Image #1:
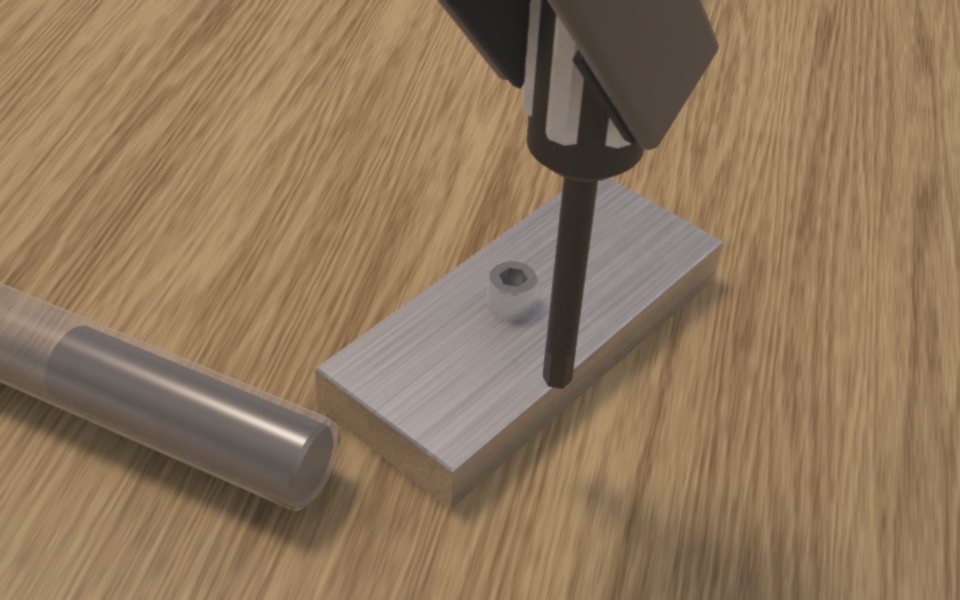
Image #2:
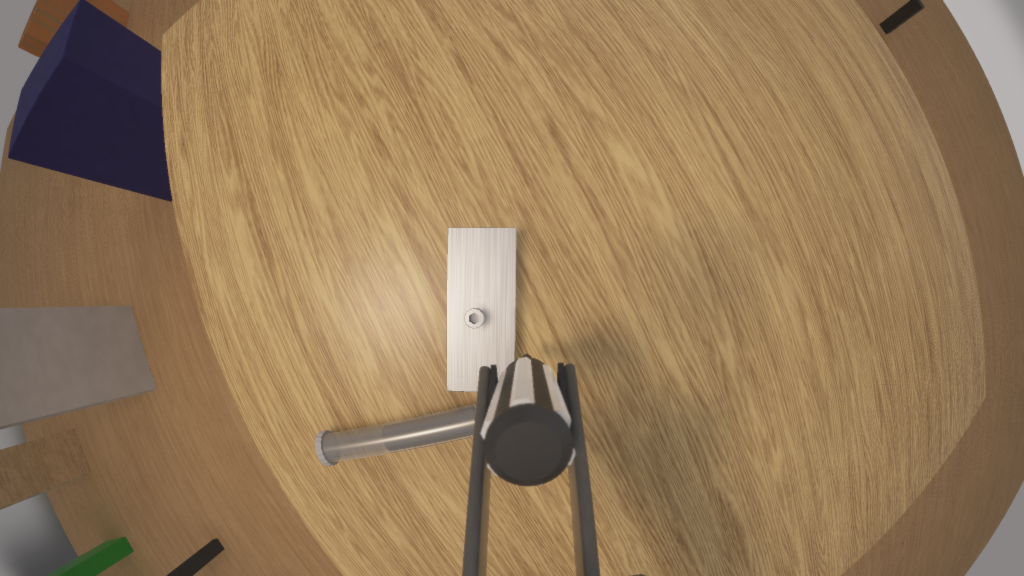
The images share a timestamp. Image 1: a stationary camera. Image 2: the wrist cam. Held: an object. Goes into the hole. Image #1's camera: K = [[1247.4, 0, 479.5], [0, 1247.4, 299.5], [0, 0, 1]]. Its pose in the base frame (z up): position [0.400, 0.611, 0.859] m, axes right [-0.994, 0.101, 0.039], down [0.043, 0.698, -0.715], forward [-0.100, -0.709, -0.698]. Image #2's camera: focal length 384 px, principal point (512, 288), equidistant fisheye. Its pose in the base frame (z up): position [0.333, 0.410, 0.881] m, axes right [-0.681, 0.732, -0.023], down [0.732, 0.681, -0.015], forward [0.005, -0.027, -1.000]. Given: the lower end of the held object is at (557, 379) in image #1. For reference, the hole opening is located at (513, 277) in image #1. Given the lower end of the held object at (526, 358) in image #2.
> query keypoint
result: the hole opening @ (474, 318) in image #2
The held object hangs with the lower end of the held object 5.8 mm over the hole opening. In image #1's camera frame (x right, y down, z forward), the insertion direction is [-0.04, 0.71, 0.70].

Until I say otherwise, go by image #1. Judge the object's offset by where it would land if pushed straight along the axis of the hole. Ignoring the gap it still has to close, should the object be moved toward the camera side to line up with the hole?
No
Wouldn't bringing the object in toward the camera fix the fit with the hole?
No
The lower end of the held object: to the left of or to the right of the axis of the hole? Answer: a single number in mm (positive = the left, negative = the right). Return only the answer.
-11.9
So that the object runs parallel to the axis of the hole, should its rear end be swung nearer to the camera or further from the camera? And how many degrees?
1 deg nearer
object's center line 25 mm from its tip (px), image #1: (567, 293)
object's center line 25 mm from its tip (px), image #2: (526, 366)
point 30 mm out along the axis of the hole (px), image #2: (467, 322)
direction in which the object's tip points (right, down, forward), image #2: [0.03, 0.03, 1.00]
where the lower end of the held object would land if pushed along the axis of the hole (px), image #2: (526, 357)
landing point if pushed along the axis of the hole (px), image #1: (554, 397)
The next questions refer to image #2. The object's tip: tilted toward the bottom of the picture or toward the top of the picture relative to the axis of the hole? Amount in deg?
1 deg down
